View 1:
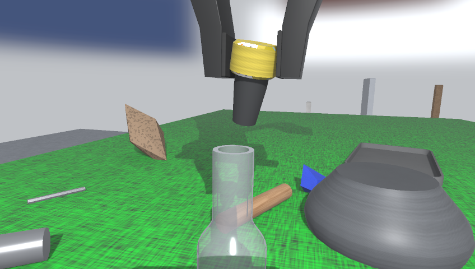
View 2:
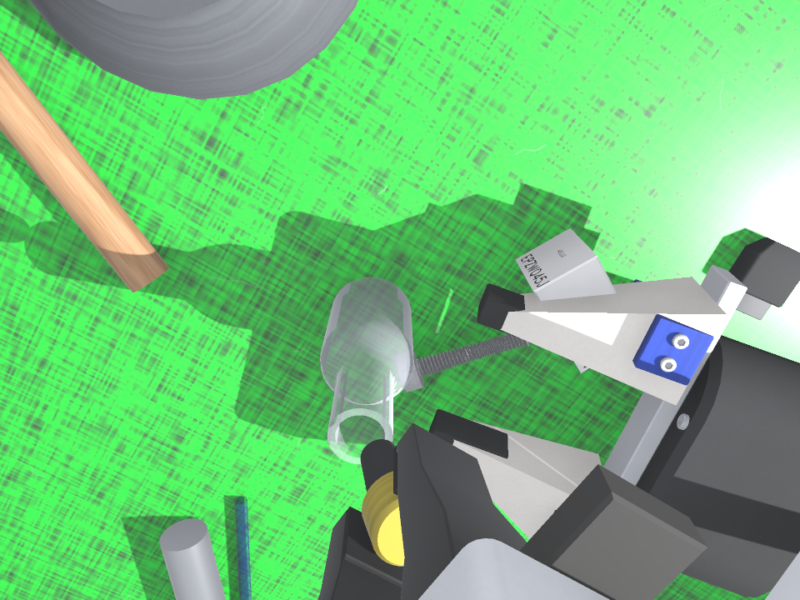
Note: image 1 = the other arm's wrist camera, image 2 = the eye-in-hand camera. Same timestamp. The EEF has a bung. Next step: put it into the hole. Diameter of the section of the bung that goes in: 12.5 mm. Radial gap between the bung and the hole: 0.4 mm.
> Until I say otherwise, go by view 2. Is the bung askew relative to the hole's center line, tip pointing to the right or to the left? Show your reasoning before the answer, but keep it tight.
Tip at (378, 456)
10 mm back along its center line: (389, 478)
If it were straight, that would be at (377, 481)
The difference has a component of 11.1 px to the right
At about 4.3 px/mm, that's 11.1 / 4.3 = 2.6 mm
Its back end leans asin(2.6 / 10) = 15° that way, so its tip points to the left
Answer: left
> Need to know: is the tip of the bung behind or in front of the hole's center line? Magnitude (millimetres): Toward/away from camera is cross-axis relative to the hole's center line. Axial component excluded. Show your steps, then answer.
View 2: tip at (378, 456), hole at (360, 436)
View 1: tip at (244, 121), hole at (233, 149)
Let g be the gap along the axis, d the offset away from view 2's camera, and s the offset to the right in view 2
s ≈ 5.1 mm
In view 2 it looks 4.3 mm out along the axis: 0.55 g + 0.83 d - 0.02 s = 4.3
In view 1 it looks 11.1 mm out along the axis: 0.97 g - 0.05 d - 0.22 s = 11.1
Solving: g = 12.4 mm, d = -2.9 mm
Answer: in front, 2.9 mm
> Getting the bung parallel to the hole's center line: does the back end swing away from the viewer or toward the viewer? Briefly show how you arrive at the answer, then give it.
Tip at (378, 456)
10 mm back along its center line: (389, 478)
If it were straight, that would be at (377, 481)
The difference has a component of 2.6 px toward the viewer
At about 3.57 px/mm, that's 2.6 / 3.57 = 0.7 mm
Its back end leans asin(0.7 / 10) = 4° that way, so its tip points away from the viewer
Answer: away
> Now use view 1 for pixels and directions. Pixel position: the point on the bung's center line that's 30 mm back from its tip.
(257, 43)
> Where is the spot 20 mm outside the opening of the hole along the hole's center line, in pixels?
(234, 101)
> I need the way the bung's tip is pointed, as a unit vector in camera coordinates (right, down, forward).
[-0.15, 0.91, 0.38]
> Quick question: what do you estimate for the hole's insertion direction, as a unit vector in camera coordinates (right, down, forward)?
[-0.02, 0.99, 0.16]
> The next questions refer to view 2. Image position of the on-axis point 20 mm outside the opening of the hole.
(355, 484)
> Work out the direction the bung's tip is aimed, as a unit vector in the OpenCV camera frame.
[-0.27, -0.30, 0.92]
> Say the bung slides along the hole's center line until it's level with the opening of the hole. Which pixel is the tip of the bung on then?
(380, 428)
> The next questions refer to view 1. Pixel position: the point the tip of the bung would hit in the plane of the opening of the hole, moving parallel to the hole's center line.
(243, 151)
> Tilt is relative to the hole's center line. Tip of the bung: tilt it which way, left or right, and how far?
8° to the right
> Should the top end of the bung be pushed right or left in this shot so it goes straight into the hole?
Left.
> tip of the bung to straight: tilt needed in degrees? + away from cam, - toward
-14°
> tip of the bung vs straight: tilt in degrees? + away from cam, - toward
+14°
